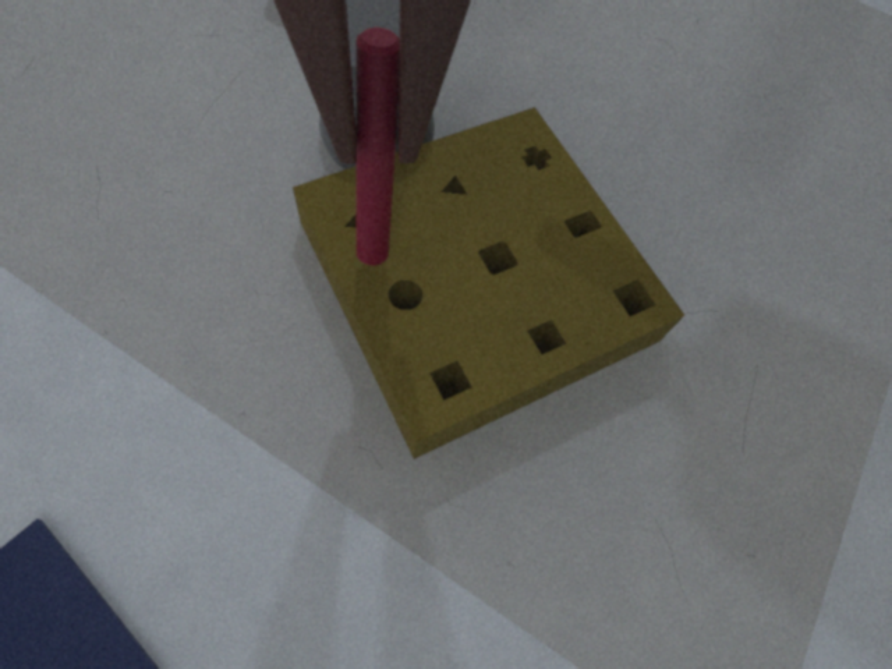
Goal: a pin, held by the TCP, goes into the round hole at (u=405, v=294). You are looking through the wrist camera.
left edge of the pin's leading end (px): (360, 255)
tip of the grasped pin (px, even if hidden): (372, 255)
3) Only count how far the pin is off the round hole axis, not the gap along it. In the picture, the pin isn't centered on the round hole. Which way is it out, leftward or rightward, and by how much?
Leftward, 9.8 mm
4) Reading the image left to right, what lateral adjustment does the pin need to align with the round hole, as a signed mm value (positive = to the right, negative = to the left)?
+9.8 mm
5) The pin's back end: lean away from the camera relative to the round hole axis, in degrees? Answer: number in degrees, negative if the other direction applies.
9.5
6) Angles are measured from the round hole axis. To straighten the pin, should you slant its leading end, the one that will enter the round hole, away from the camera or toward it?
away
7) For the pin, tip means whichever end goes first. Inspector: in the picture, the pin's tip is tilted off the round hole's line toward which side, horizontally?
Left
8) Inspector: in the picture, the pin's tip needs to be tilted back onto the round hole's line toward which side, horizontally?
Right
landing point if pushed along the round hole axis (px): (372, 264)
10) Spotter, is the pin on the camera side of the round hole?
No
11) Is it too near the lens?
No
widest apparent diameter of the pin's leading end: 25 px
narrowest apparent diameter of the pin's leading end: 18 px
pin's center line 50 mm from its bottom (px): (376, 113)
